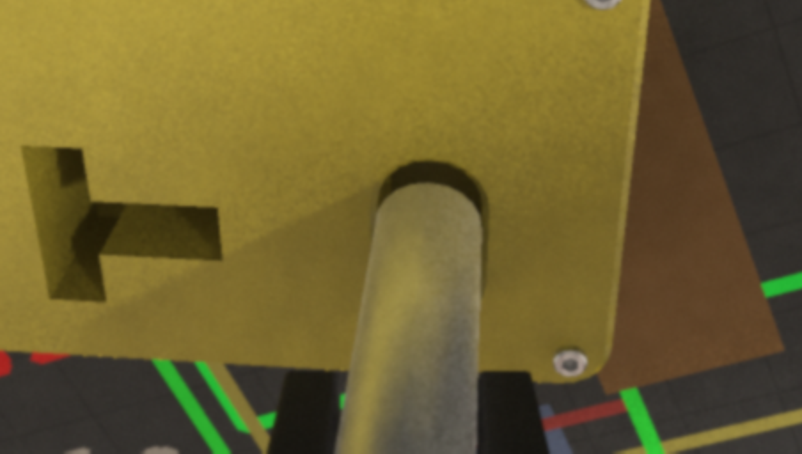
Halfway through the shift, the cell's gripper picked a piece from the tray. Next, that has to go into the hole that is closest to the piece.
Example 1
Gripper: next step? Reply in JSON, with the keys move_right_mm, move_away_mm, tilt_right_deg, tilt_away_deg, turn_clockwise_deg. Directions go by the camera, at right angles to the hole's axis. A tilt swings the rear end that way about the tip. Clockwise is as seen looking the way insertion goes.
{"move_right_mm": -0.1, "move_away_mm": 0.1, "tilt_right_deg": 0, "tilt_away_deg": 0, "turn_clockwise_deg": 0}
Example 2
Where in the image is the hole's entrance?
[429, 244]
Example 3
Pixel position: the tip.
[428, 258]
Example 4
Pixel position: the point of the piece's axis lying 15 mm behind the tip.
[420, 343]
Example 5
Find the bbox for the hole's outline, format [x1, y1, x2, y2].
[376, 165, 482, 318]
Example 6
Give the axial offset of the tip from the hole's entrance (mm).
2.9 mm
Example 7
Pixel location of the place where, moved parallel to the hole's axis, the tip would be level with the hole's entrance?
[429, 244]
